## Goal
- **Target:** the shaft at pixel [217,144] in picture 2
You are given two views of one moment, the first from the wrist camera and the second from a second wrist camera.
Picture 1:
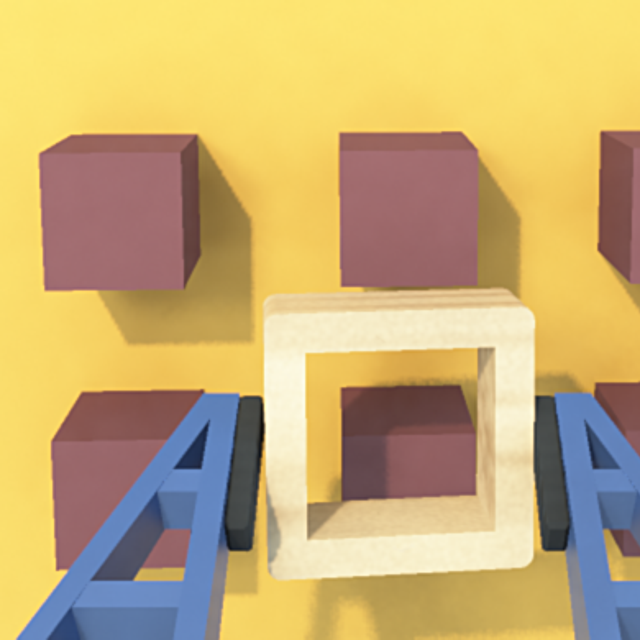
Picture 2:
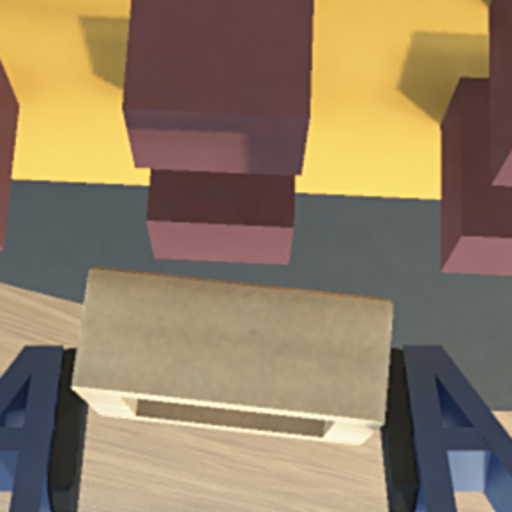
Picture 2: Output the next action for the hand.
Tilt the gripped piece's rear end 4° right and 3° towards the camera, pivoting on its leading end. Shift the gripped piece 3 mm left and 15 mm towards the camera. Then slide it straight on.

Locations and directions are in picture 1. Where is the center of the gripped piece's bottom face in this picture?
[390, 413]

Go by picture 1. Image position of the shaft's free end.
[409, 499]

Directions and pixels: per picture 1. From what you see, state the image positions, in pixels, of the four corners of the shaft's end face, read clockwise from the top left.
[341, 436], [476, 433], [475, 560], [342, 563]

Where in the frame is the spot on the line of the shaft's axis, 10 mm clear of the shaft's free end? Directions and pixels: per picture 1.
[414, 534]

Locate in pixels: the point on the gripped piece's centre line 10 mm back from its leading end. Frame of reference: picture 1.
[400, 441]

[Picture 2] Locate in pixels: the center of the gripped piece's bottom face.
[240, 308]

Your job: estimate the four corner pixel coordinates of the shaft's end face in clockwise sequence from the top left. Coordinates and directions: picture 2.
[121, 108], [310, 117], [301, 176], [134, 168]

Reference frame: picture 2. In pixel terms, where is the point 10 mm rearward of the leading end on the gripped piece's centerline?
[229, 411]

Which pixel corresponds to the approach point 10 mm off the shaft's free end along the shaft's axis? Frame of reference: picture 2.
[210, 251]

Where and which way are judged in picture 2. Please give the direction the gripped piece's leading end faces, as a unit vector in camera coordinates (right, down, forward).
[0.11, -0.94, 0.31]

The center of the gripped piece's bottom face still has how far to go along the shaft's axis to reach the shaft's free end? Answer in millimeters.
12 mm

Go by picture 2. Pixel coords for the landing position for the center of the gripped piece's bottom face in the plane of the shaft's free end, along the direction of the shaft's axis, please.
[246, 194]

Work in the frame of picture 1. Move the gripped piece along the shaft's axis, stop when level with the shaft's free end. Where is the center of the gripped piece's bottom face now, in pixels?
[385, 380]

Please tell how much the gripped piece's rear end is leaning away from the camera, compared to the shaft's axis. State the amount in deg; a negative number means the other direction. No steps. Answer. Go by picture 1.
-2
